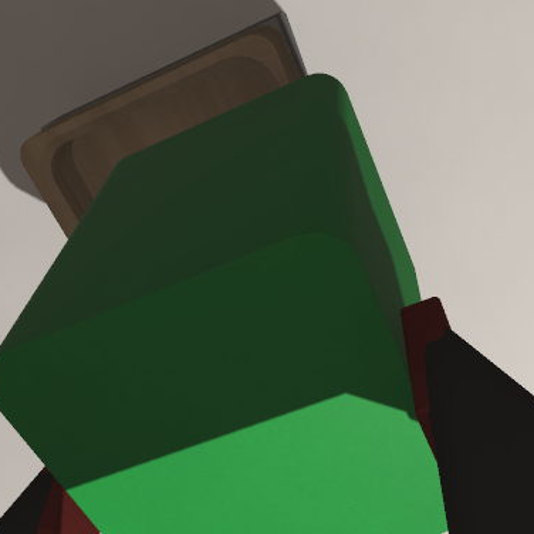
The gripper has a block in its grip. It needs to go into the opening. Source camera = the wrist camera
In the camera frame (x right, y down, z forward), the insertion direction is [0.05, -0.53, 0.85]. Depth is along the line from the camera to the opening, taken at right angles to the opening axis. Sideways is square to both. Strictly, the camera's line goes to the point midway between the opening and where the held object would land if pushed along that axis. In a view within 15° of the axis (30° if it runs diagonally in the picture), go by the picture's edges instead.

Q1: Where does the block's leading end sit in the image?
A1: [269, 232]
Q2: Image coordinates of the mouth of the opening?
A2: [200, 223]
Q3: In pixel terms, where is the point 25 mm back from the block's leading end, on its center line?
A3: [262, 283]
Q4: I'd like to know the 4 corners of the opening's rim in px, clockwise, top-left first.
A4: [36, 156], [256, 55], [354, 286], [155, 359]
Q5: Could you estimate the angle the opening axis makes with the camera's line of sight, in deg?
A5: 21.6
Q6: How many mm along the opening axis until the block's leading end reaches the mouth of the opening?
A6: 9.2 mm
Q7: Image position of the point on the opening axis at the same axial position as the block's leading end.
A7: [193, 236]
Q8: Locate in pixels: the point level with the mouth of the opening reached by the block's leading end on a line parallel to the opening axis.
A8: [274, 219]
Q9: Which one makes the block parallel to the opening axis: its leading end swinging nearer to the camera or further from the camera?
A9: further
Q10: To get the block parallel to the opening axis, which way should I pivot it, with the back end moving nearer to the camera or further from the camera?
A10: nearer
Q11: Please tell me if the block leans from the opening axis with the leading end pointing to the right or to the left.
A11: left
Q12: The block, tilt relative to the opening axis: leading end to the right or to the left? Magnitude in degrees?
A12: 4.6 degrees left
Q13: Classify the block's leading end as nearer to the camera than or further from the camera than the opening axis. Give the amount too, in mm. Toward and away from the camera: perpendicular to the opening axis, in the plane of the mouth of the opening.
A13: 9.2 mm nearer
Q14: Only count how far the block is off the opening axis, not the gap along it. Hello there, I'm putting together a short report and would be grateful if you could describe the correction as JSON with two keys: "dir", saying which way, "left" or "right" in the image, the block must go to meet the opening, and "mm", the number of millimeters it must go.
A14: {"dir": "left", "mm": 15.0}
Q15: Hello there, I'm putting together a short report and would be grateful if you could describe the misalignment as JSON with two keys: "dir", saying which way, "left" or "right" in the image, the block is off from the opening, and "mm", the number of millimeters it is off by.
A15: {"dir": "right", "mm": 15.0}
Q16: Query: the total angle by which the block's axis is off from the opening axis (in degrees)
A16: 5.4
